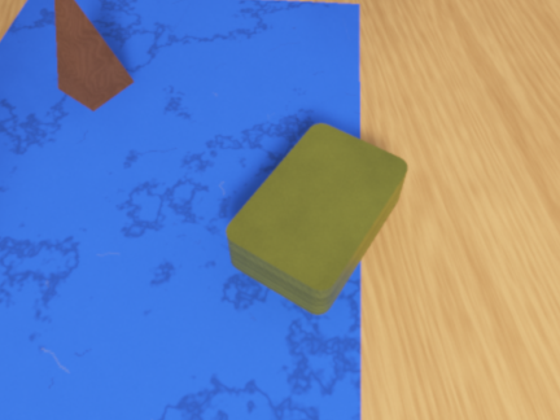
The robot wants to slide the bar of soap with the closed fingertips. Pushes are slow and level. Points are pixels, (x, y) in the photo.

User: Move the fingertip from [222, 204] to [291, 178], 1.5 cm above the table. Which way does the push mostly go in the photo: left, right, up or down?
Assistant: right

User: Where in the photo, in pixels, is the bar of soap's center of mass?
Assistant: [319, 211]

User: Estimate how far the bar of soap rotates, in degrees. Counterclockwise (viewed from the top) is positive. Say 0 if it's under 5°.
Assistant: -15
